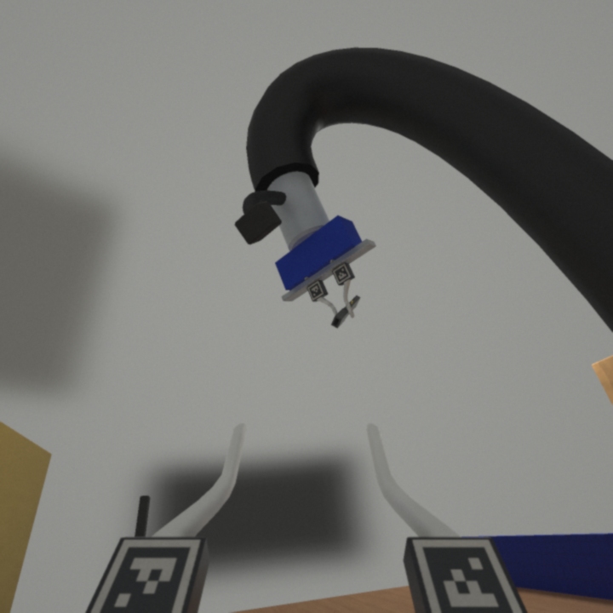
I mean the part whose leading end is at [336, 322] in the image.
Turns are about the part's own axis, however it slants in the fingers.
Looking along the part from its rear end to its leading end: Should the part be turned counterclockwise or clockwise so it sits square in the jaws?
counterclockwise
